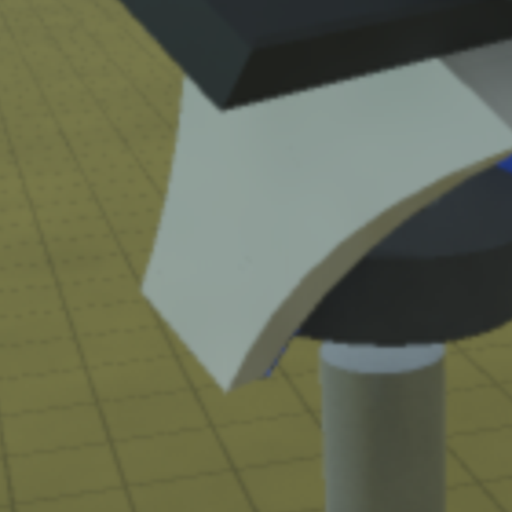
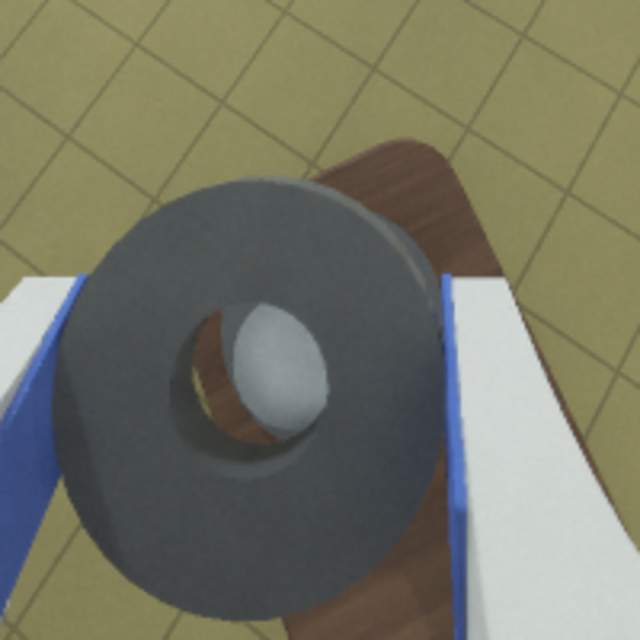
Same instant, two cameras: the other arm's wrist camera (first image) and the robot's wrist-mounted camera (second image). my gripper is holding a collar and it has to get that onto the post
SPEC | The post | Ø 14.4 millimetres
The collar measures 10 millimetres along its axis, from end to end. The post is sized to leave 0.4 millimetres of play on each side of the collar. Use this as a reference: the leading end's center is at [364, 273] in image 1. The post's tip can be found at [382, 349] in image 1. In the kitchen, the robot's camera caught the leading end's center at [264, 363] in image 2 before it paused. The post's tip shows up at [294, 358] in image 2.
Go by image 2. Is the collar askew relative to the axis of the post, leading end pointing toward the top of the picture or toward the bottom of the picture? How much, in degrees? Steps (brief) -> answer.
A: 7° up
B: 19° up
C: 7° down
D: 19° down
Leading end at [264, 363]
10 mm back along its center line: [247, 389]
If it were straight, that would be at [248, 375]
The difference has a component of 14.0 px toward the bottom of the picture
At about 11.84 px/mm, that's 14.0 / 11.84 = 1.2 mm
Its rear end leans asin(1.2 / 10) = 7° that way, so its leading end points toward the top of the picture
Final answer: A
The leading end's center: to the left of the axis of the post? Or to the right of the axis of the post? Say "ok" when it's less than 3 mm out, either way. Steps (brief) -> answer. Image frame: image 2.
Leading end at [264, 363], post at [294, 358]
Gap along the axis ≈ 9.7 mm
Pushed straight on, it lands at [277, 353]
Its miss has a component of 18.1 px left
Scale that way ≈ 8.62 px/mm
Offset = 18.1 / 8.62 = 2.1 mm
Final answer: ok
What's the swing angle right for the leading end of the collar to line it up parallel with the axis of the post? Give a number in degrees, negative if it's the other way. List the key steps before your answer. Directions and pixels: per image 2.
Leading end at [264, 363]
10 mm back along its center line: [247, 389]
If it were straight, that would be at [248, 375]
The difference has a component of 0.1 px right
At about 10.41 px/mm, that's 0.1 / 10.41 = 0.0 mm
Its rear end leans asin(0.0 / 10) = 0° that way
Final answer: 0
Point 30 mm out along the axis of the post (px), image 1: [376, 90]
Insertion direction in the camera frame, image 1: [0.03, 0.94, 0.33]
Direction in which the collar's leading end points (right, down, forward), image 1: [-0.06, 0.91, 0.40]
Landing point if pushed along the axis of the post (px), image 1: [367, 353]
